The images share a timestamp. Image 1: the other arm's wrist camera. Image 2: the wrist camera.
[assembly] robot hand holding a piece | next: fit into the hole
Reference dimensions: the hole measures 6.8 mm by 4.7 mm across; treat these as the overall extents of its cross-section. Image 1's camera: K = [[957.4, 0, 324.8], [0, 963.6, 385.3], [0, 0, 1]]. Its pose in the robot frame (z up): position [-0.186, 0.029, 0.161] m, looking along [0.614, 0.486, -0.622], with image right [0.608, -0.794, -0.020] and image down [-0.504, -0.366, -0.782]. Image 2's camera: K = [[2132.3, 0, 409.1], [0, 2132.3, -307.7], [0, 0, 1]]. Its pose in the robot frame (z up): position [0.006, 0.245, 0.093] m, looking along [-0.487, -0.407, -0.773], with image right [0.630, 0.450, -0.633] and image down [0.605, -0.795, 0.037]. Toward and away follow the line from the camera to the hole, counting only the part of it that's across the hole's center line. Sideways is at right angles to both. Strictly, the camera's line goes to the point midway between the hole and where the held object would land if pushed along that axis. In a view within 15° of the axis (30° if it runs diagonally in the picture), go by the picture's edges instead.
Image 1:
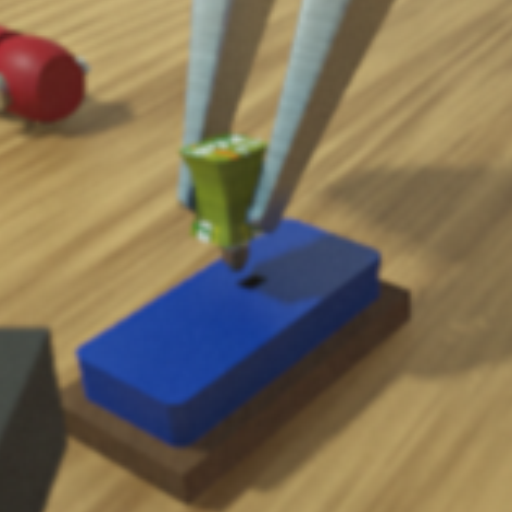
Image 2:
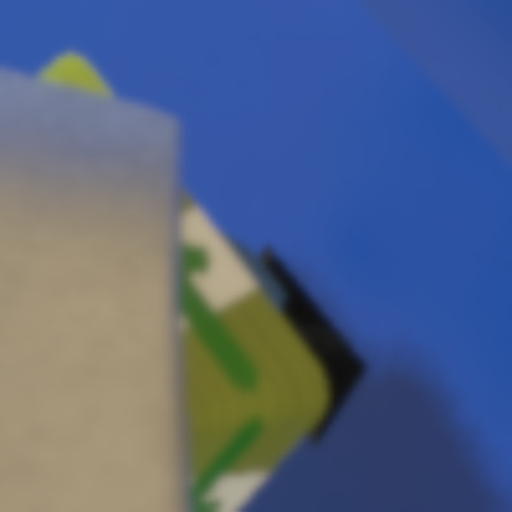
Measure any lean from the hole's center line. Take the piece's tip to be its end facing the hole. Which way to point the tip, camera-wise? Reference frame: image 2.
Toward the camera.
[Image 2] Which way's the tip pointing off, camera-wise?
Away from the camera.
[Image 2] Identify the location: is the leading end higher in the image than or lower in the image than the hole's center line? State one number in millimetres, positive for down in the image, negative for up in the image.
-3
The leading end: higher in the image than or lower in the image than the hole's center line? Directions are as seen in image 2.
higher
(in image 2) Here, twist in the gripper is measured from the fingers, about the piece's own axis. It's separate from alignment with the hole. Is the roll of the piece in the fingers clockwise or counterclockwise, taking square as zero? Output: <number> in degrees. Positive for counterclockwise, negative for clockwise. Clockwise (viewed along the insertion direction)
-19
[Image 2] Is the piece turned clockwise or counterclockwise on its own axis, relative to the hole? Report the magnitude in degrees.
clockwise, 5°
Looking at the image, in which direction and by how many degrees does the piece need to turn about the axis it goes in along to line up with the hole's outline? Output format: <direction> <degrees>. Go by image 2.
counterclockwise 5
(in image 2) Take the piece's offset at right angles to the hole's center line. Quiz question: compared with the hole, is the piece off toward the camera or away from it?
Toward it
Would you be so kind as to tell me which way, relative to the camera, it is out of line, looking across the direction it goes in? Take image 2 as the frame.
Toward the camera
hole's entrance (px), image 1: (252, 281)
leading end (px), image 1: (237, 270)
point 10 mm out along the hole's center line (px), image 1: (249, 249)
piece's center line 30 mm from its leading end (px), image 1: (224, 160)
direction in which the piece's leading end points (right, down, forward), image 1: [0.06, 0.85, 0.52]
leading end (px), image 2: (255, 283)
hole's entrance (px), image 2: (291, 344)
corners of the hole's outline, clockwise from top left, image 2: (268, 253), (360, 366), (314, 436), (225, 323)
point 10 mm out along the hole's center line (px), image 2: (127, 410)
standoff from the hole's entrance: 3 mm
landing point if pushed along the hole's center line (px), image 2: (302, 266)
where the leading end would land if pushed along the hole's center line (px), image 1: (238, 280)
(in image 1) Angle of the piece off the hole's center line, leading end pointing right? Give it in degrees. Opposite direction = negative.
2
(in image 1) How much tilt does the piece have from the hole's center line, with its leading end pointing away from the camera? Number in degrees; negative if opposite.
-7
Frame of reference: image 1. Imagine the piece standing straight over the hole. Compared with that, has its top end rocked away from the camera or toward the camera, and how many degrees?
Away from the camera, 7 degrees.
